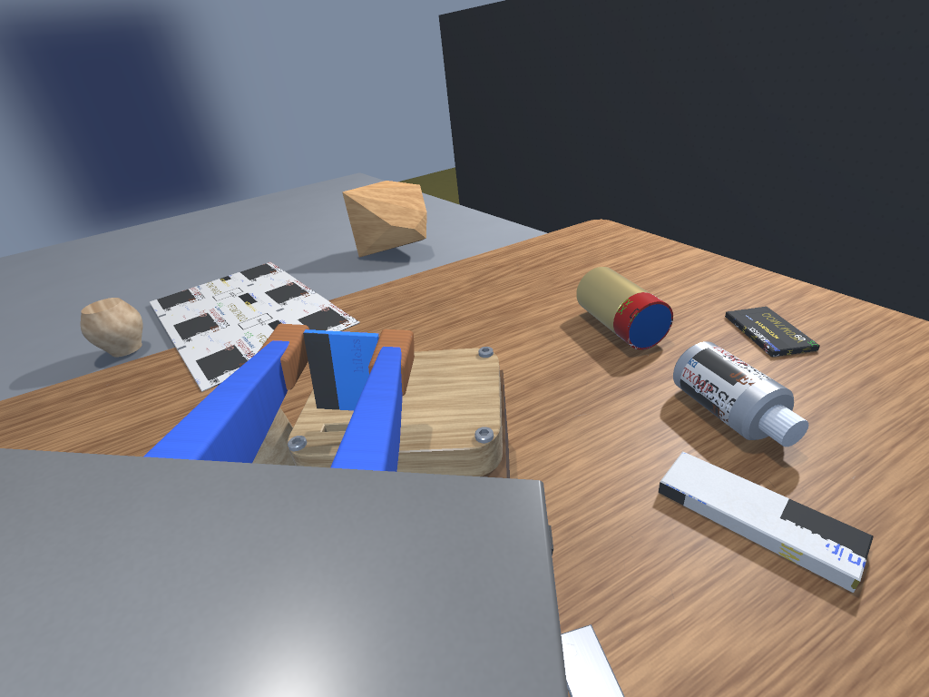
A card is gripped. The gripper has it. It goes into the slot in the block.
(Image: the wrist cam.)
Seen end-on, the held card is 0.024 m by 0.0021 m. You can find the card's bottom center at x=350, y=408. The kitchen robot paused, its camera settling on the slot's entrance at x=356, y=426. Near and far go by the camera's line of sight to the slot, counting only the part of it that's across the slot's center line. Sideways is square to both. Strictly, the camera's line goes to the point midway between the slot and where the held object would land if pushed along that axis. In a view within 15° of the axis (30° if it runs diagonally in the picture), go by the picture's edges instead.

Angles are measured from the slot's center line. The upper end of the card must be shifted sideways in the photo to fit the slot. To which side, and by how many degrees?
Left, 7°
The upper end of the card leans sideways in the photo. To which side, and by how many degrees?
Right, 7°
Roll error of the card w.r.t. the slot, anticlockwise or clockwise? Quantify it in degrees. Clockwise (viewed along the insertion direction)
0°
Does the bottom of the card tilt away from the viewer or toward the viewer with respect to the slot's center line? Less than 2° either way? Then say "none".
away
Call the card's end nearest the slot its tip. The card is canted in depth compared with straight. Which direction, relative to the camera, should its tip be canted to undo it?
Toward the camera
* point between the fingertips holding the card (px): x=347, y=341
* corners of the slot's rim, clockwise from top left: x=324, y=424, x=391, y=421, x=389, y=428, x=321, y=431
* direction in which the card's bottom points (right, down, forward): [-0.03, 0.84, 0.55]
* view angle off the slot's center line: 51°
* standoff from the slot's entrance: 8.3 mm
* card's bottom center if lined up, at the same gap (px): x=351, y=408
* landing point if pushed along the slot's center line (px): x=356, y=426
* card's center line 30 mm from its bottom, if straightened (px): x=329, y=337
